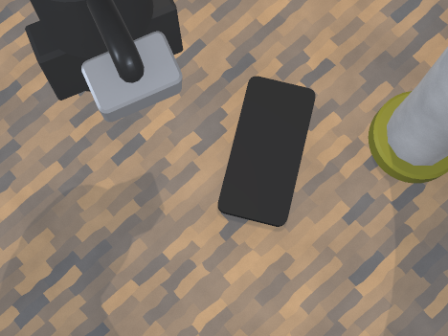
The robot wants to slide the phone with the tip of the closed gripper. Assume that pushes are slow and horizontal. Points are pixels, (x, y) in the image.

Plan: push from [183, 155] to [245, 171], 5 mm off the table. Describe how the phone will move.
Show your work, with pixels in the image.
In the image, it goes mostly right.
The center of mass is at [267, 150].
The push's line passes below the center of mass.
Pushing right, below the center of mass, turns it counterclockwise.
Answer: It slides, and turns counterclockwise by about 15° (seen from above).
